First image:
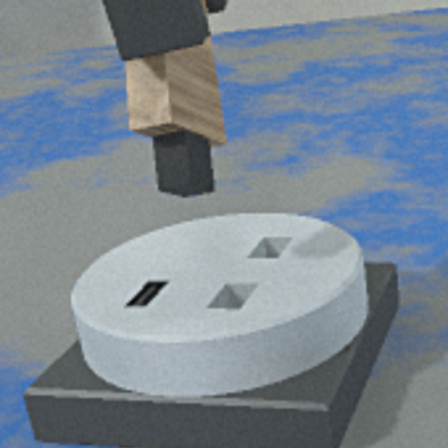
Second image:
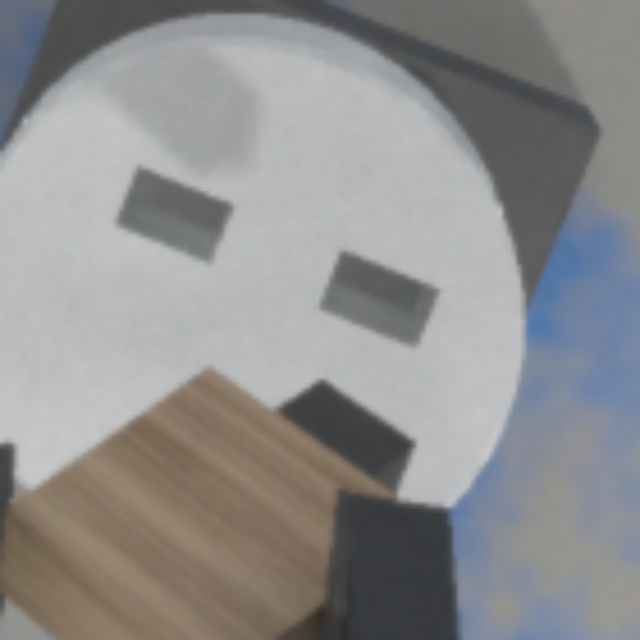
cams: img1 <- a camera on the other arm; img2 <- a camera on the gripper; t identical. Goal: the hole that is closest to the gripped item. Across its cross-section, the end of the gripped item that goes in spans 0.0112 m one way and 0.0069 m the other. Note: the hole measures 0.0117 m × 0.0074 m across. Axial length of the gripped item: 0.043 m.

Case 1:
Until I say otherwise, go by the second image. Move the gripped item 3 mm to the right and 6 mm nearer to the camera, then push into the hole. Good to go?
Not yet. Swing the gripped item's back end 29.2 degrees to the right and 2.5 degrees further from the camera, pivoting on its leading end. Then make that move, and push it straight in.

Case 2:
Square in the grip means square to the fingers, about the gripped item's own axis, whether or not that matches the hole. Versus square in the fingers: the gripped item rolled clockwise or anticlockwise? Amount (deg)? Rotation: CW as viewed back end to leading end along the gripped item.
14.0 degrees clockwise
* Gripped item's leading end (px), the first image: [187, 192]
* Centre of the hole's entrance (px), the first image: [233, 295]
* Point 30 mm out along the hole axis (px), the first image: [210, 158]
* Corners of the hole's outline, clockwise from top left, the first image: [226, 282], [259, 283], [240, 309], [205, 308]
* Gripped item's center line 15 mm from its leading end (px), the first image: [179, 118]
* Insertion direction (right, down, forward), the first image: [0.08, 0.92, 0.40]
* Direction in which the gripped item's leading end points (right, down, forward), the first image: [0.13, 0.99, -0.10]
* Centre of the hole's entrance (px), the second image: [379, 299]
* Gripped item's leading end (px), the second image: [359, 438]
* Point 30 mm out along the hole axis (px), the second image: [386, 413]
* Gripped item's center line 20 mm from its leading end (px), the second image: [252, 515]
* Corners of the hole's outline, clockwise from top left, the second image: [341, 248], [441, 289], [416, 349], [317, 308]
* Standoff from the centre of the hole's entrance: 23 mm
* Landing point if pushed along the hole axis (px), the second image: [356, 348]
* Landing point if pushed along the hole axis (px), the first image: [205, 294]
